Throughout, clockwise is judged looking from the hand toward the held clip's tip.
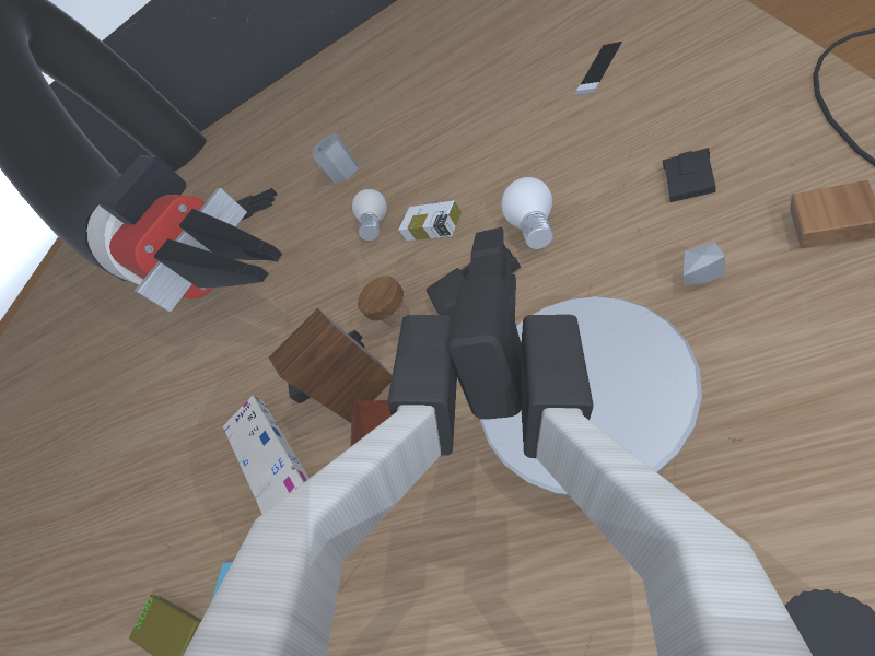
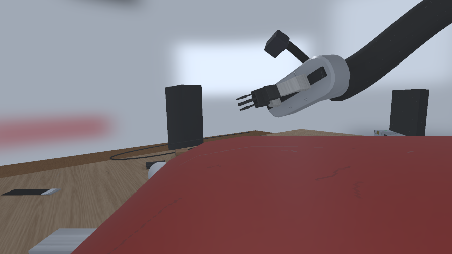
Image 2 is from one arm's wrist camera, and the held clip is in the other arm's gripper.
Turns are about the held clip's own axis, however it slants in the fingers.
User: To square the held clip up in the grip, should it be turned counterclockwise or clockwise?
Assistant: clockwise
